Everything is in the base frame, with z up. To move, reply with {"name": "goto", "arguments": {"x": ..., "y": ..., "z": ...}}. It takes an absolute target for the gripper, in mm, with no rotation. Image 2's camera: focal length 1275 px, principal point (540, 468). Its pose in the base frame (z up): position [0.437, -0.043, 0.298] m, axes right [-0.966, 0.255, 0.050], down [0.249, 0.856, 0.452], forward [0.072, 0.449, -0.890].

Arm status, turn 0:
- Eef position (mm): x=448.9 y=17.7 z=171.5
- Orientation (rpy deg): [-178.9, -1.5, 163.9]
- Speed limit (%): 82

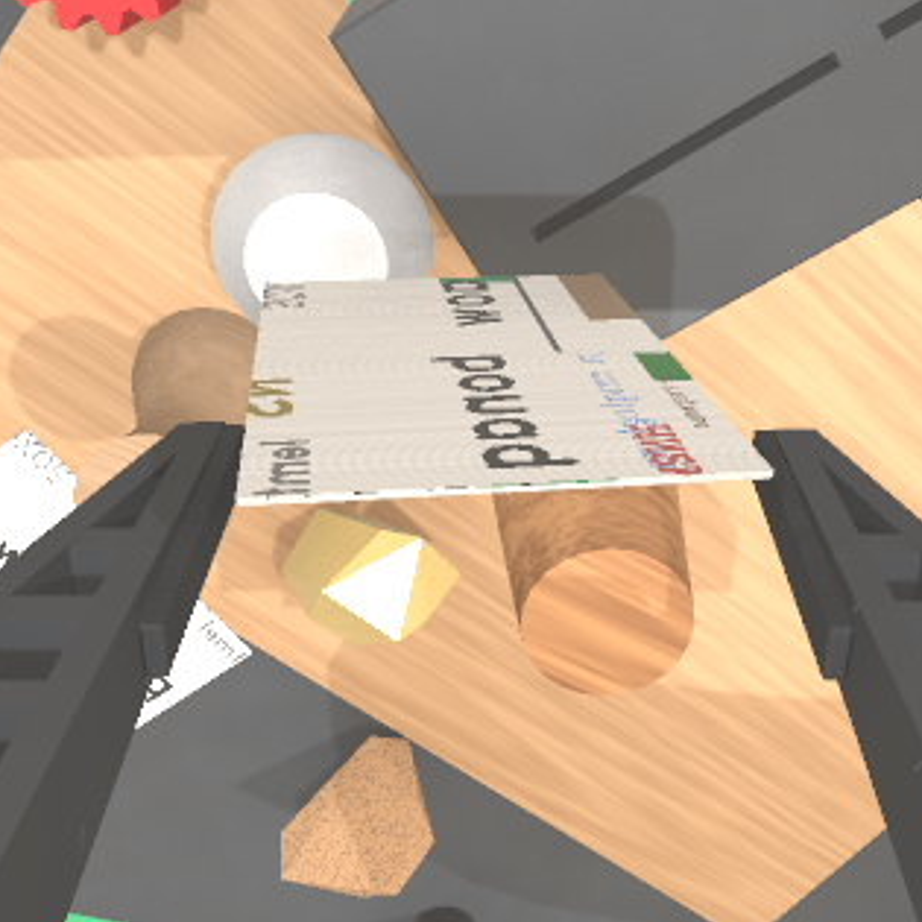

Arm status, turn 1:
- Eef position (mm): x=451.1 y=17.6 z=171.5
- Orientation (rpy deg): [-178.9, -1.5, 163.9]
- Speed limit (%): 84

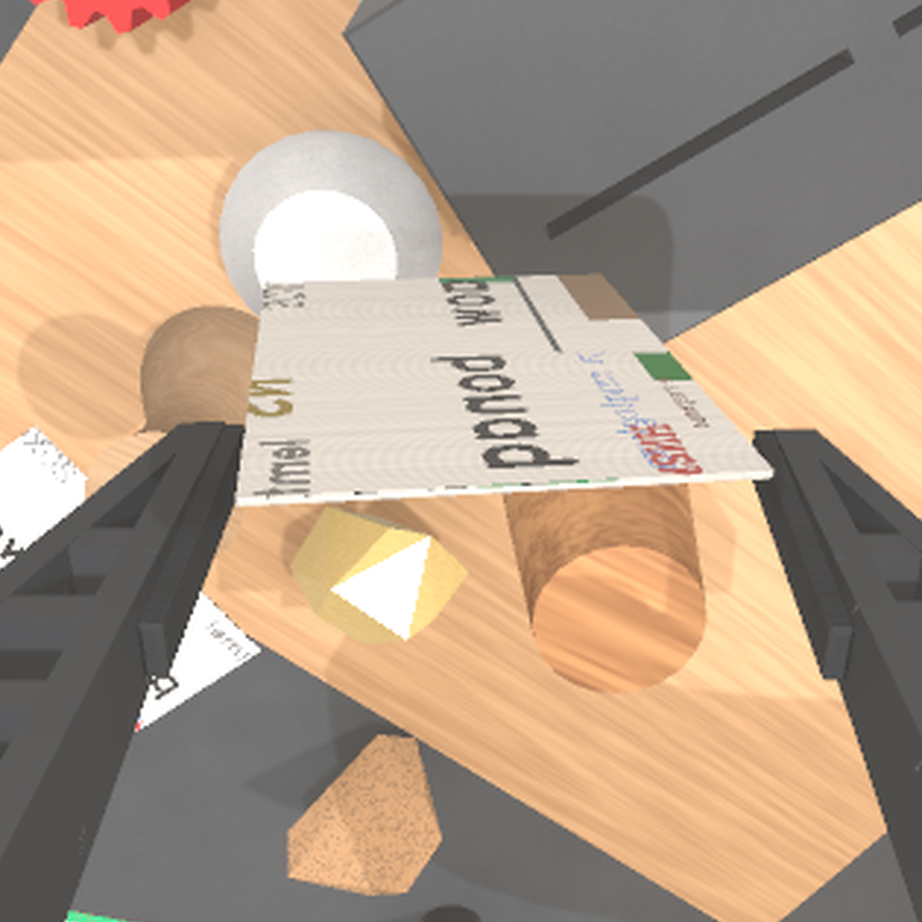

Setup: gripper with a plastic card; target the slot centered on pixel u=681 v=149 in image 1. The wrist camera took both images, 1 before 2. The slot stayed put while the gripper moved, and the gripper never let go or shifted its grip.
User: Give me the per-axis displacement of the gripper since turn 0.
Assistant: x=2.2 y=-0.1 z=0.0
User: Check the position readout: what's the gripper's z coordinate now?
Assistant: 171.5
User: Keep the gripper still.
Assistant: {"name": "goto", "arguments": {"x": 451.1, "y": 17.6, "z": 171.5}}
